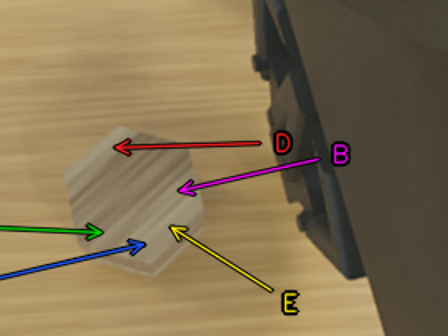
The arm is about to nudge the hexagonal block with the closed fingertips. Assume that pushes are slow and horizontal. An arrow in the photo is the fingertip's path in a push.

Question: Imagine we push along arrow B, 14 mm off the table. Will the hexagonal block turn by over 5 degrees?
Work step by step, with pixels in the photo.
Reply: The push goes from (318, 159) to (180, 190).
In the photo, it goes mostly left.
The center of mass is at (136, 205). Projected to the push's height, it's at (135, 201).
The push's line passes through the center of mass.
Pushing left, through the center of mass, slides it with almost no turn.
Answer: No
